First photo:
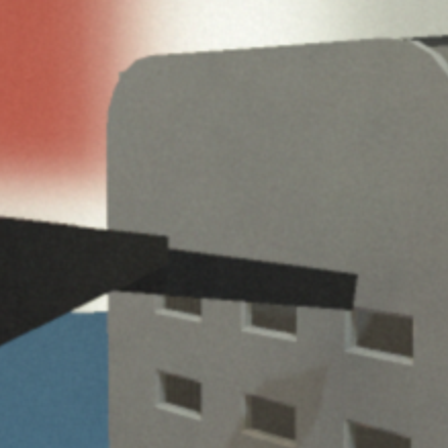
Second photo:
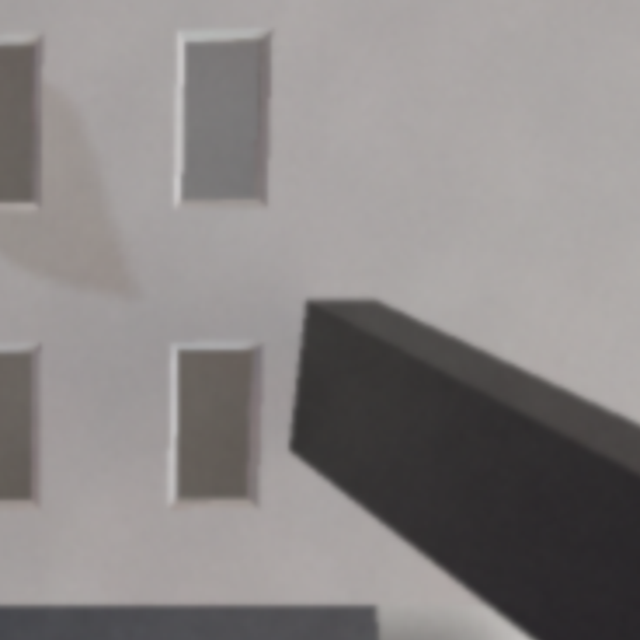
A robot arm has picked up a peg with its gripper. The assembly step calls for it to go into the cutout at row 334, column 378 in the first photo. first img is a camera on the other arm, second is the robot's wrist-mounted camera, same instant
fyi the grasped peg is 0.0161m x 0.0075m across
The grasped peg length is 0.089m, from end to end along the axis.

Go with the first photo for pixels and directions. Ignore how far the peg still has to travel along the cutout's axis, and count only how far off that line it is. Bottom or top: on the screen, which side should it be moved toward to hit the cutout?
bottom
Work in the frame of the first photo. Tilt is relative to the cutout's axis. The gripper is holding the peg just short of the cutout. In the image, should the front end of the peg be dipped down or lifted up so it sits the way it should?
up
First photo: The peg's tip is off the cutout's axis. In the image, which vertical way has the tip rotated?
Down
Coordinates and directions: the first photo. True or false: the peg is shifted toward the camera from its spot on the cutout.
False
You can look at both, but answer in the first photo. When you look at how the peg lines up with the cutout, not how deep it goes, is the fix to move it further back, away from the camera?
No
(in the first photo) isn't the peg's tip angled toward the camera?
no
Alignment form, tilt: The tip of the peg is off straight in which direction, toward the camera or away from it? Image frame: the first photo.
The tip is off straight by 13° away from the camera.
